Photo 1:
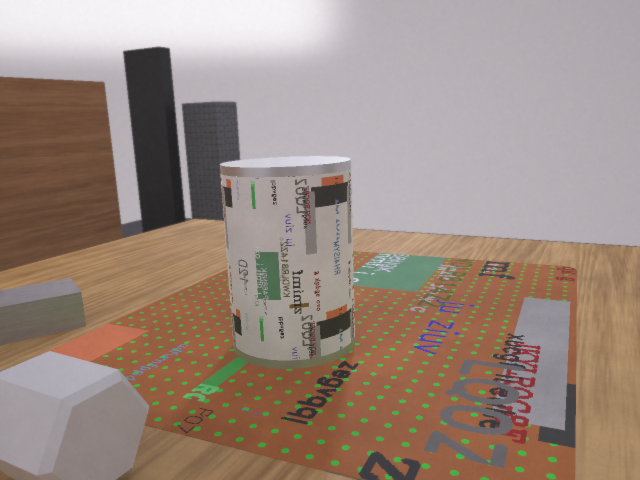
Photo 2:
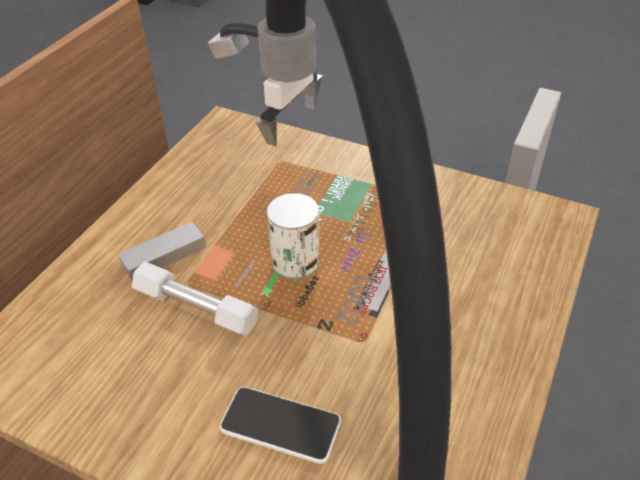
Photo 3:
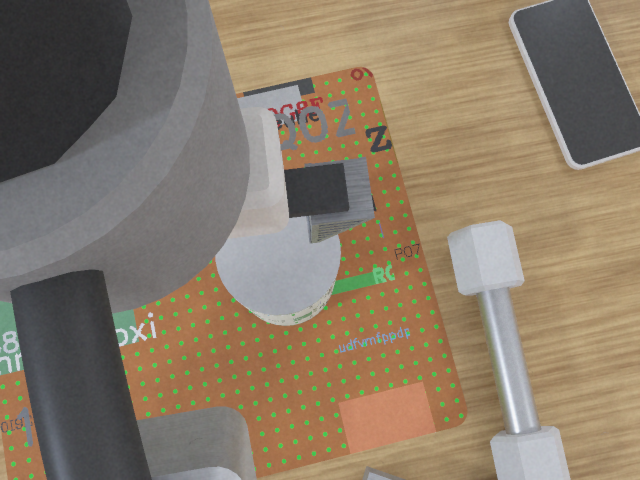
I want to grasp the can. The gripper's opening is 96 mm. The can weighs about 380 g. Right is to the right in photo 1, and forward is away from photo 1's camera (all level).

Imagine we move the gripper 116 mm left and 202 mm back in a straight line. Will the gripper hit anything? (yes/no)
no
